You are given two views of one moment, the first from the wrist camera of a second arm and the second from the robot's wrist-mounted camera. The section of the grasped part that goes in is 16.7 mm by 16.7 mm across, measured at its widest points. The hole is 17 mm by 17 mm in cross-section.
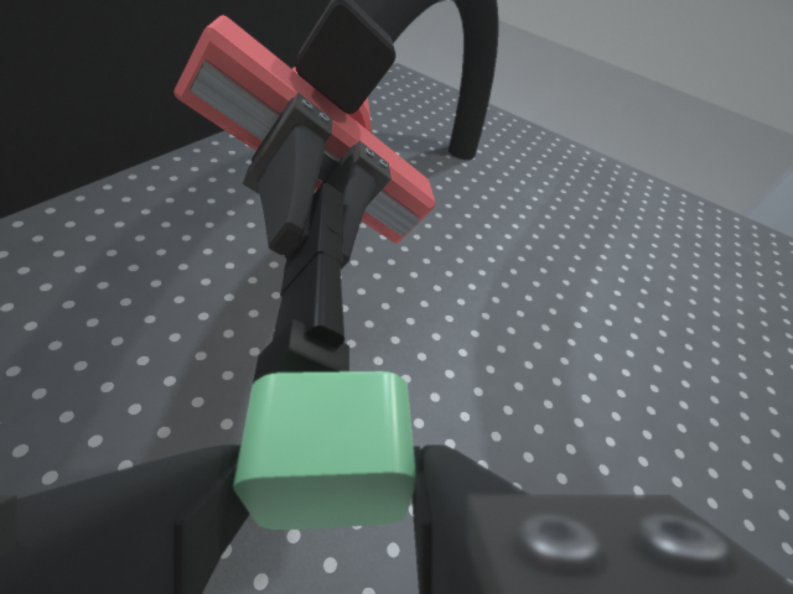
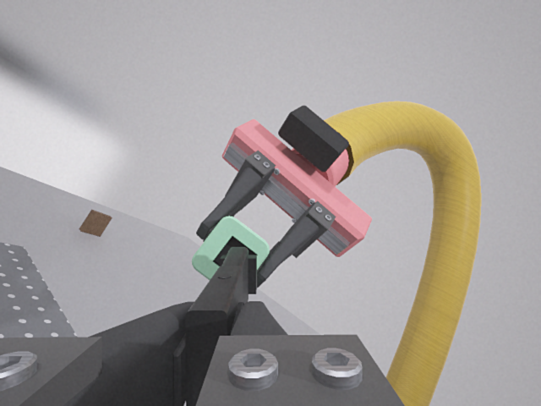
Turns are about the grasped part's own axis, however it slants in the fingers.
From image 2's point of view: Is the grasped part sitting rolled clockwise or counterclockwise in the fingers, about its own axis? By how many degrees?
0°
